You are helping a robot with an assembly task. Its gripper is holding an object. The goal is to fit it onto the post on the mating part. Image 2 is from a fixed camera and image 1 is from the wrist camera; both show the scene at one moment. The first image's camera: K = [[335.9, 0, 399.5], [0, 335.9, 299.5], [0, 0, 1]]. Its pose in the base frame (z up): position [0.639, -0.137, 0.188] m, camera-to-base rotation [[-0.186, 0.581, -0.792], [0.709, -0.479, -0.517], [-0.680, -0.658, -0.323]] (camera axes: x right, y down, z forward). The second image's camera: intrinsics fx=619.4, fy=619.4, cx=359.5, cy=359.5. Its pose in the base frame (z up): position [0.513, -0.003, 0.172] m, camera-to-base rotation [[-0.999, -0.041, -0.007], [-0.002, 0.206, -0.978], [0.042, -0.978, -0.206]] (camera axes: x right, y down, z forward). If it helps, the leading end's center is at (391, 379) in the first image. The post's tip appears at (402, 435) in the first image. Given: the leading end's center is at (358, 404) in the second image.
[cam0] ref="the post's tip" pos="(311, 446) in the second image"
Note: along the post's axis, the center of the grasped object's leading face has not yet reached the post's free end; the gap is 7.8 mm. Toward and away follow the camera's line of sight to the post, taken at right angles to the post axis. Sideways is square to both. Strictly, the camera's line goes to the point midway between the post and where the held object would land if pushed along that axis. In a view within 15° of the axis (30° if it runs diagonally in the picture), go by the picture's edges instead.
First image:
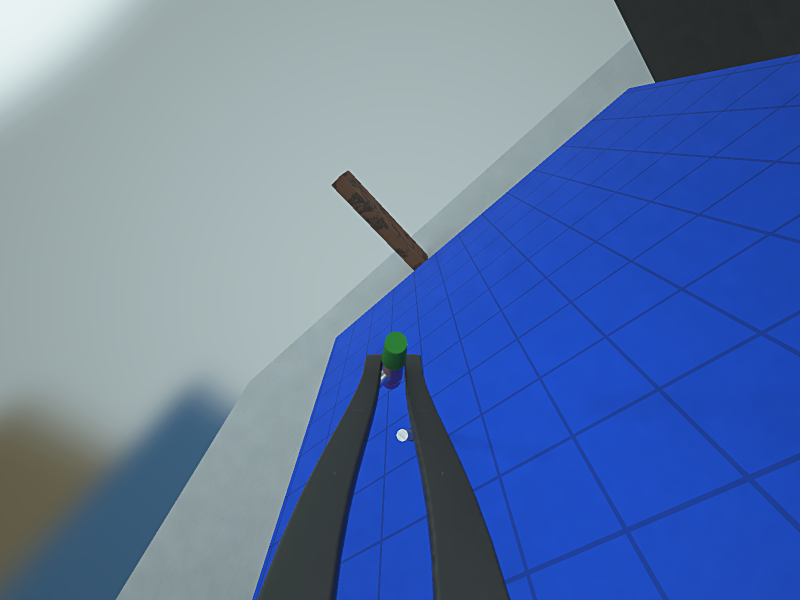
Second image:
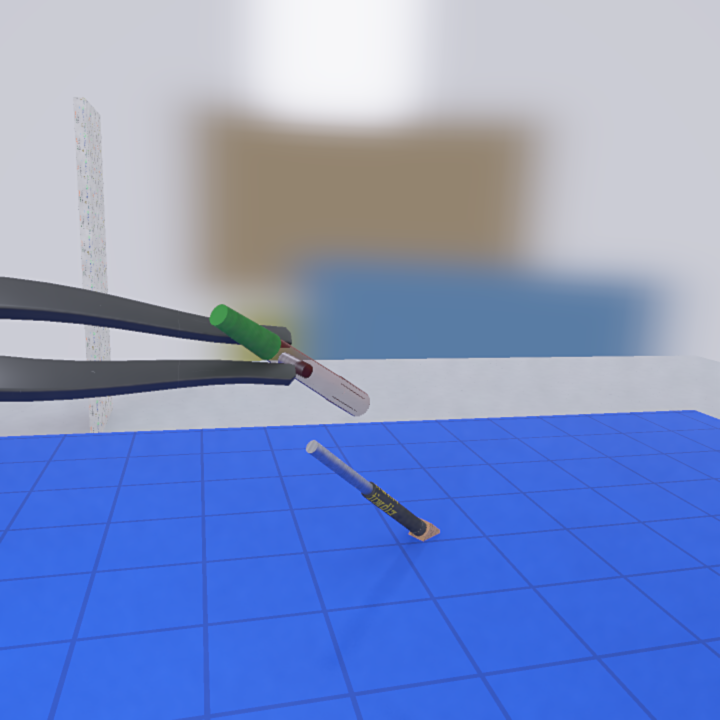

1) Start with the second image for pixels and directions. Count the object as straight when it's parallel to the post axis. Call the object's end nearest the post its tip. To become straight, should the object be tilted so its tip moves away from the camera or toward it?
It should be tilted so its tip moves toward the camera.

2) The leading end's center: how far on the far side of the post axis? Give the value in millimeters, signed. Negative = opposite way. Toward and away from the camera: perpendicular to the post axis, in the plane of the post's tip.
-13.7

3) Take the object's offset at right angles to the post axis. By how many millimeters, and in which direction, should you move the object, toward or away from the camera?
13.7 mm away from the camera

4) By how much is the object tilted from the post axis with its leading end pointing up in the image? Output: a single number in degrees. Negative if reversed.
7

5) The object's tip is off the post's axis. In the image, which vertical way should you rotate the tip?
Down
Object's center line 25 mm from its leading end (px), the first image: (392, 372)
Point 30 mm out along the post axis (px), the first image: (393, 435)
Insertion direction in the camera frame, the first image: [0.14, 0.36, 0.92]
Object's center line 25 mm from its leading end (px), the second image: (328, 384)
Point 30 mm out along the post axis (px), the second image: (271, 416)
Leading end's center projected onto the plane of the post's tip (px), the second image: (367, 412)
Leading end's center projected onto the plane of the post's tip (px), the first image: (393, 381)
